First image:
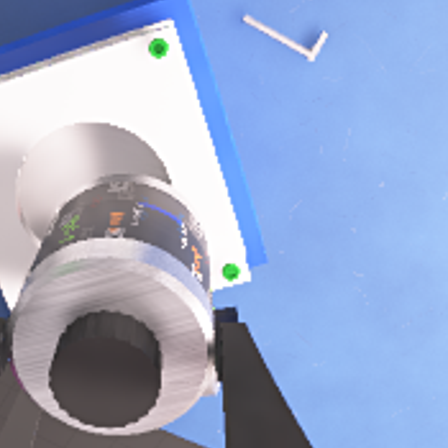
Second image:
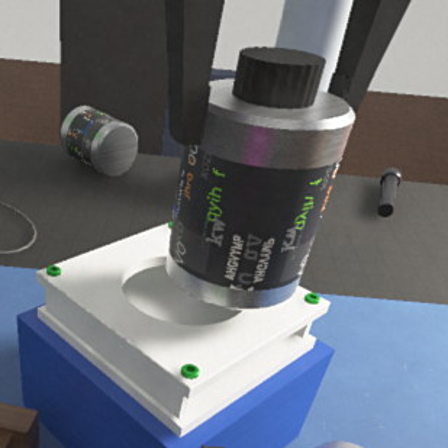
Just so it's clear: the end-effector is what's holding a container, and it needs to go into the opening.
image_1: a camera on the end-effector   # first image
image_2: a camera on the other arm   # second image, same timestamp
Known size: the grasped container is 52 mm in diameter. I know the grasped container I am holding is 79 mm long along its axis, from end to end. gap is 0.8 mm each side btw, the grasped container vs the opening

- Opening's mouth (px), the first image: [93, 199]
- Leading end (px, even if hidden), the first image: [128, 247]
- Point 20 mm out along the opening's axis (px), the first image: [85, 221]
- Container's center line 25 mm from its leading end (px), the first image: [122, 281]
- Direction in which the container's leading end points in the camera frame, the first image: [0.05, -0.32, 0.95]
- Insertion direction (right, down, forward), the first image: [0.05, -0.32, 0.95]
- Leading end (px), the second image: [229, 275]
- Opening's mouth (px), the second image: [184, 287]
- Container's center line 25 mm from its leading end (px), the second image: [243, 217]
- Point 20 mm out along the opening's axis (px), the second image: [191, 245]
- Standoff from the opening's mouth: 11.0 mm
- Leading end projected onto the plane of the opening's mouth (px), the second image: [224, 298]
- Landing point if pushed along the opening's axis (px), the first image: [130, 234]
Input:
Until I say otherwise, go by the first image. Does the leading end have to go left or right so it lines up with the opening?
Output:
Left
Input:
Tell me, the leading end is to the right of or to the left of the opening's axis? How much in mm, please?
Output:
15.0 mm right
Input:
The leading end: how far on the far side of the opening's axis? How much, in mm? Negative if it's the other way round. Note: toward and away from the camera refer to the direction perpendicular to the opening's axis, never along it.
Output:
8.9
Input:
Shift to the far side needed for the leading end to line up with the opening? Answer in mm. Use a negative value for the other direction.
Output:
-8.9
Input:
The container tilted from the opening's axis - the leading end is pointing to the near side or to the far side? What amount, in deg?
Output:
0°
